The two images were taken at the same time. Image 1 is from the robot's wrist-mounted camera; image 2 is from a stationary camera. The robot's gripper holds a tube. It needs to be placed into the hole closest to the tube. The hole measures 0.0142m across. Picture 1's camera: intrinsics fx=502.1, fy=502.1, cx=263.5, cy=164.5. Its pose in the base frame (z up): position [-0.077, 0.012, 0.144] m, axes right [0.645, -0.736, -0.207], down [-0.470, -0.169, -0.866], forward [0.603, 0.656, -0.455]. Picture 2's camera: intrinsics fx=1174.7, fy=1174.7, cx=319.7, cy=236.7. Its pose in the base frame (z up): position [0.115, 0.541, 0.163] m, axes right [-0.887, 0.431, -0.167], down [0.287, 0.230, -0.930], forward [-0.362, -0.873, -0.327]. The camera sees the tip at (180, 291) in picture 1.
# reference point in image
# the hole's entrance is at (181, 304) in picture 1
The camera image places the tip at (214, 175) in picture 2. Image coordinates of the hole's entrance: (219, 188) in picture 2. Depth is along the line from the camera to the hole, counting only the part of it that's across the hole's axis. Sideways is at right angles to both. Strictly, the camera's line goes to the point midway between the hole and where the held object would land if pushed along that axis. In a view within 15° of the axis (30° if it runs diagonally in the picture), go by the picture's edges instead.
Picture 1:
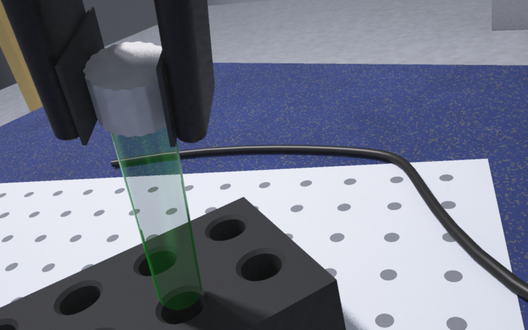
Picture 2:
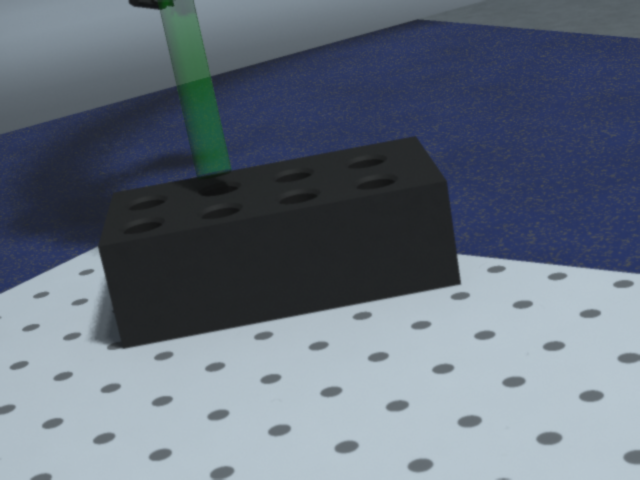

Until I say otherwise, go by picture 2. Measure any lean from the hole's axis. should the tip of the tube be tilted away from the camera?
yes
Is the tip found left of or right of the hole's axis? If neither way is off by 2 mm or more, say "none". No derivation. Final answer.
none
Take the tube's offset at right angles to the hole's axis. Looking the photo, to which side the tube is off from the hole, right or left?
Left
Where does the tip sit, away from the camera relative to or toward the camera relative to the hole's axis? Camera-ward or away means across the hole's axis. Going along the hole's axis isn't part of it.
Away
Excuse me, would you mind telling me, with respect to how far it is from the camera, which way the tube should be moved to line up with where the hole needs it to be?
Nearer the camera
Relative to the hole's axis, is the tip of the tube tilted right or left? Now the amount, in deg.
Right, 1 degree
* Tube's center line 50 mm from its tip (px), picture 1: (154, 180)
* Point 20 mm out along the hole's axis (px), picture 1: (162, 254)
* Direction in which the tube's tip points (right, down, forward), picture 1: [0.00, 0.71, 0.70]
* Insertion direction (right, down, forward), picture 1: [0.21, 0.87, 0.46]
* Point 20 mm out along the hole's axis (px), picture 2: (209, 138)
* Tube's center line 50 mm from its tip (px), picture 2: (186, 48)
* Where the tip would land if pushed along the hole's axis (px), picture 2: (217, 188)
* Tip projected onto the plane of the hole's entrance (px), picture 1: (184, 304)
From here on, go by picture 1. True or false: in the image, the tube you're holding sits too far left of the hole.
False
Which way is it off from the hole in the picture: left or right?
Right
